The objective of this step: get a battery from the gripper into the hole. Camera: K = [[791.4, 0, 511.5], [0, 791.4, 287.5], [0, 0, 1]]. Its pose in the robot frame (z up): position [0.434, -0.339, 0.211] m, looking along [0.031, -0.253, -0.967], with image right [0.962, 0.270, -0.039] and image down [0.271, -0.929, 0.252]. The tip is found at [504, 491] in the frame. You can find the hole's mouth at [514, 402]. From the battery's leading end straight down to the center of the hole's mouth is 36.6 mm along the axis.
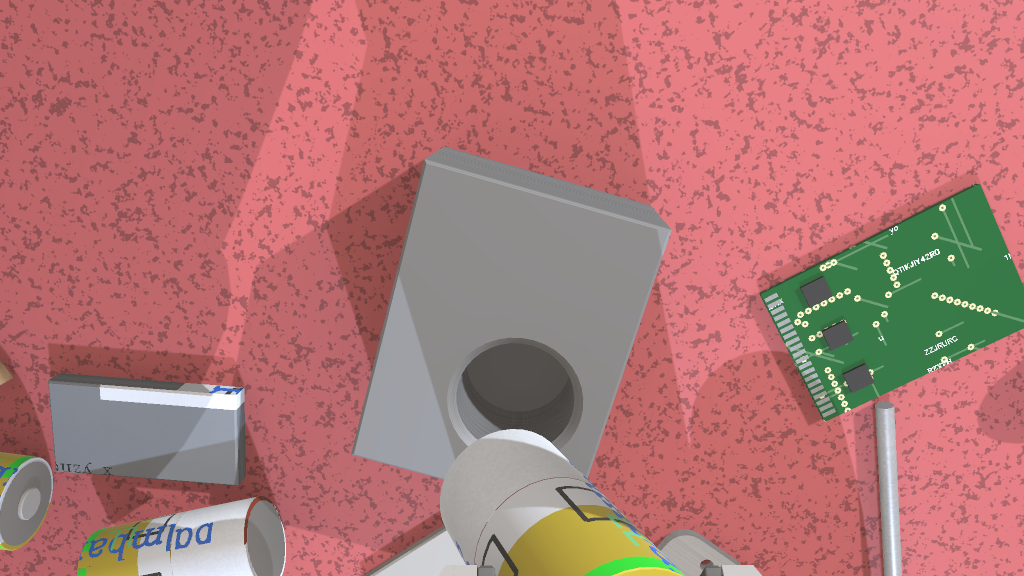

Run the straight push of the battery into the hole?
Not yet. Tilt the battery's back end 22 degrees left and 4 degrees away from the camera, pivoting on its tip. Move the battery 3.2 mm toward the camera. Then slide it straight in.
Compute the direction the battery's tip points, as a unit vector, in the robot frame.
[-0.36, -0.13, -0.92]
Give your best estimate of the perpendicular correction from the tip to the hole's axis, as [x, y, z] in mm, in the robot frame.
[-0.2, 3.2, 0.0]
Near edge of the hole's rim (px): [520, 346]
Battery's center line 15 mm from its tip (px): [533, 529]
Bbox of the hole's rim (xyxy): [456, 346, 574, 456]
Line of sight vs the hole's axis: 23 degrees
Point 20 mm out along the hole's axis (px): [511, 439]
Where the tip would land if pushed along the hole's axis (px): [511, 414]
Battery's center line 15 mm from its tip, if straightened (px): [500, 534]
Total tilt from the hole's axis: 23 degrees
